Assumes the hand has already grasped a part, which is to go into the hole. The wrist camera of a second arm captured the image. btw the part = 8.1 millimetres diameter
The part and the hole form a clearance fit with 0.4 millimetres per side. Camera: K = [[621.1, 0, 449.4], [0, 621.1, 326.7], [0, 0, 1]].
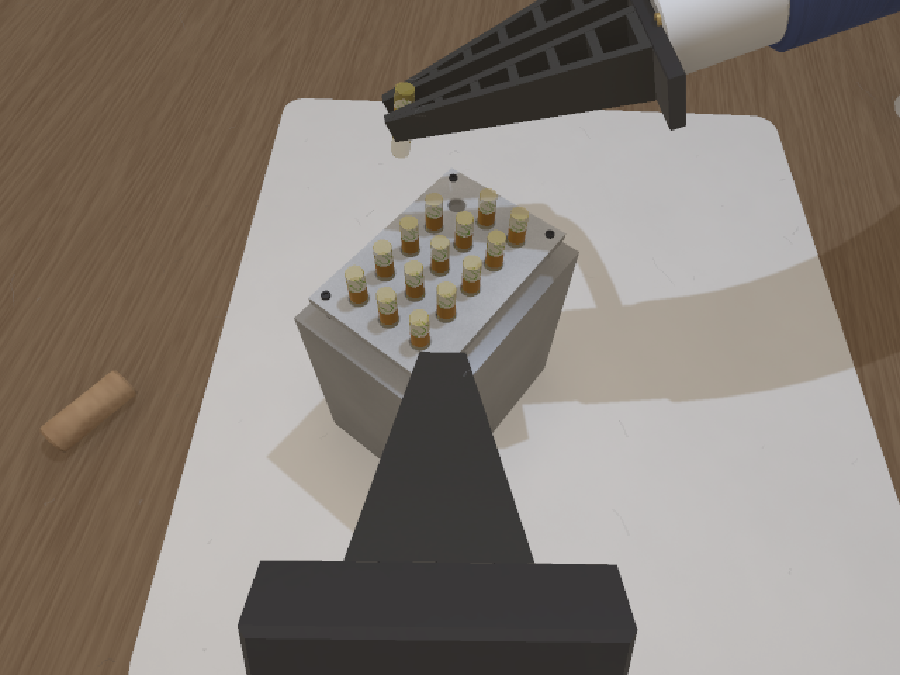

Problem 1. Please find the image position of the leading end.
(400, 152)
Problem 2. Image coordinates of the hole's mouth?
(457, 204)
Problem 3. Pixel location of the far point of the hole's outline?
(456, 198)
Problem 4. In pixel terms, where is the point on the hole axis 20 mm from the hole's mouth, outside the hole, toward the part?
(457, 174)
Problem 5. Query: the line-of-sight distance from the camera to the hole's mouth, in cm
30.8 cm
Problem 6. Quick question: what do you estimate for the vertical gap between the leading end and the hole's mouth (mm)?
31 mm
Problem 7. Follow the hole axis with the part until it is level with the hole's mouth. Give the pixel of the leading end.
(404, 200)
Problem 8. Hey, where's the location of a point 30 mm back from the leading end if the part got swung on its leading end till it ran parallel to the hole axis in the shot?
(395, 96)
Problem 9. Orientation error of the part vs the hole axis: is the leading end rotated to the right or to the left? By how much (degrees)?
Left, 7°
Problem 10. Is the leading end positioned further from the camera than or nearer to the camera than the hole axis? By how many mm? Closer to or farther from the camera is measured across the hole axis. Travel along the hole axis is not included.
Further, 4 mm
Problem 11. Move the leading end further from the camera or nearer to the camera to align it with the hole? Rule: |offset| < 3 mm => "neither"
Nearer
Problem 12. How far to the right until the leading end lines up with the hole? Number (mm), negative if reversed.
26
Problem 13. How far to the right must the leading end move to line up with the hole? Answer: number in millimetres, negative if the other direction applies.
26
